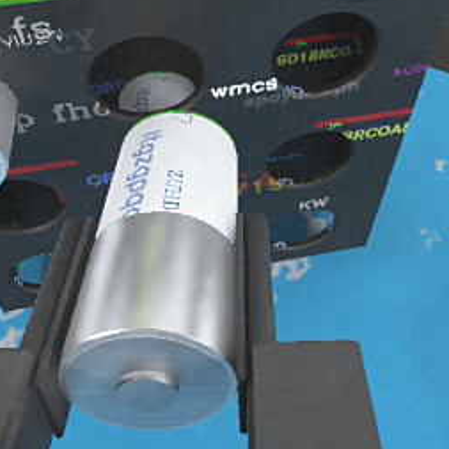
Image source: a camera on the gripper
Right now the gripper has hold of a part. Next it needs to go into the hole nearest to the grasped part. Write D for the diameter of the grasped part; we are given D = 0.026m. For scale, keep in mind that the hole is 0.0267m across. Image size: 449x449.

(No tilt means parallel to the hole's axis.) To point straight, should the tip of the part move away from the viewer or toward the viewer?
toward

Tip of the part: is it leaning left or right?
Right.

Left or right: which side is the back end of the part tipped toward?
Left

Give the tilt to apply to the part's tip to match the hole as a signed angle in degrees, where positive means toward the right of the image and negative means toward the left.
-10°

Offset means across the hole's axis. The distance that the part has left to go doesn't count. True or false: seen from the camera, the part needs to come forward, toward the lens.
True

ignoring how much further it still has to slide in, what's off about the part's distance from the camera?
it's too far

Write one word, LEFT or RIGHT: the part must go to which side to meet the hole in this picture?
LEFT

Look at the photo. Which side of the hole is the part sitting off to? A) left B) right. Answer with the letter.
B
